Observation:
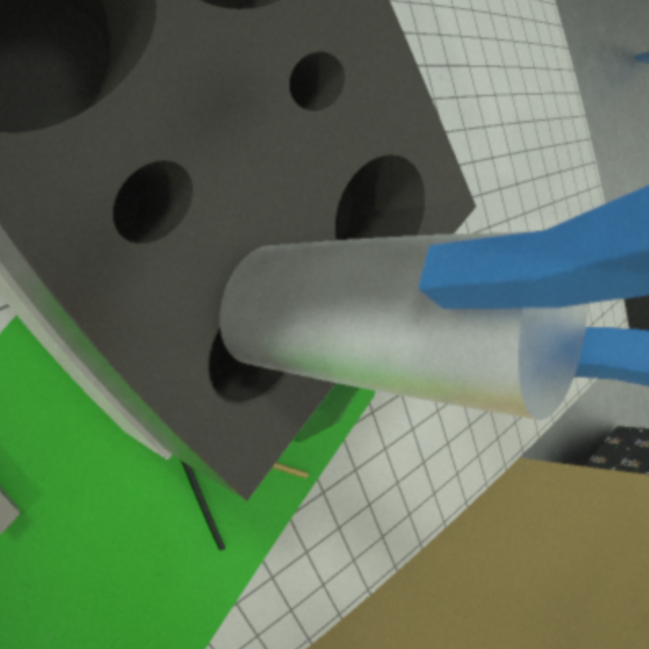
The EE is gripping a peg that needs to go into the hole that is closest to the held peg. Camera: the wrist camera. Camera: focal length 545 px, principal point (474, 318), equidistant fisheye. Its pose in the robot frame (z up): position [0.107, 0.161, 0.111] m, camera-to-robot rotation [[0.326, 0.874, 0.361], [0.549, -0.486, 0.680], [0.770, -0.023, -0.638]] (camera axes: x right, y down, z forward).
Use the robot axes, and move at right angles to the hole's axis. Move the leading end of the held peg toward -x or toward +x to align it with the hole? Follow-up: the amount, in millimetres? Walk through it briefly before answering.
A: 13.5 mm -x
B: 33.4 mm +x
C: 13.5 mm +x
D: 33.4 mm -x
Move toward the bottom of the picture ≈ 15.0 mm, along [0.79, -0.61, -0.09]
Move away from the viewer ≈ 2.8 mm, along [0.60, 0.79, -0.11]
x: 15.0 × 0.79 + 2.8 × 0.6 = 13.5 mm
So: C
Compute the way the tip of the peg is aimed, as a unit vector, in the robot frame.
[-0.11, -0.04, -0.99]
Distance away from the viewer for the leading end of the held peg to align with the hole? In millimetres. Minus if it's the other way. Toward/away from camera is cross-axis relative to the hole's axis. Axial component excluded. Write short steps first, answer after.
Tip at (261, 303), hole at (258, 347)
Gap along the axis ≈ 2.3 mm
Pushed straight in, it lands at (257, 303)
Its miss has a component of 6.8 px toward the viewer
Scale that way ≈ 2.4 px/mm
Offset = 6.8 / 2.4 = 2.8 mm
So: 2.8
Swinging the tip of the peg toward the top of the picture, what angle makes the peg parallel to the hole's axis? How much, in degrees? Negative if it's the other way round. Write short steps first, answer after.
Tip at (261, 303)
50 mm back along its center line: (362, 310)
If it were straight, that would be at (362, 314)
The difference has a component of 4.0 px toward the top of the picture
At about 3.69 px/mm, that's 4.0 / 3.69 = 1.1 mm
Its rear end leans asin(1.1 / 50) = 1° that way, so its tip points toward the bottom of the picture
So: 1
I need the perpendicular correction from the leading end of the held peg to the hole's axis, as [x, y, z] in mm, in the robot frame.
[13.5, -6.8, -1.6]
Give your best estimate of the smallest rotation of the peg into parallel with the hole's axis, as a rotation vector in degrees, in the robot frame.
[1, 1, 0]
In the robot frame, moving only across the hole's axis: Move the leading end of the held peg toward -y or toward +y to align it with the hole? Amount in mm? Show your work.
Move toward the bottom of the picture ≈ 15.0 mm, along [0.79, -0.61, -0.09]
Move away from the viewer ≈ 2.8 mm, along [0.60, 0.79, -0.11]
y: 15.0 × -0.61 + 2.8 × 0.79 = -6.9 mm
So: -y, 6.9 mm
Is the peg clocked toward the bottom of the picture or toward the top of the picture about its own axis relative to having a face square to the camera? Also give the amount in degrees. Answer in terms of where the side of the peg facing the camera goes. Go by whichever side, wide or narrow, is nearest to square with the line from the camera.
up, 21 deg
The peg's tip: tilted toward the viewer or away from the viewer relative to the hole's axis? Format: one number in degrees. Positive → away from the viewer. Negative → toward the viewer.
0
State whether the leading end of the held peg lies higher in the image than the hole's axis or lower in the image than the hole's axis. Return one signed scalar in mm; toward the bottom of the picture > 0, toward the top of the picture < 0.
-15.0
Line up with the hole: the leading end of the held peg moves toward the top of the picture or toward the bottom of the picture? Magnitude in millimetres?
down, 15.0 mm
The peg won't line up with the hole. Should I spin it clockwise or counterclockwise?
Spin it 23° clockwise.
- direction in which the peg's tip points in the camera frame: [-0.82, -0.05, 0.56]
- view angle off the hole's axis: 34 deg
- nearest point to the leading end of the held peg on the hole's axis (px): (261, 348)
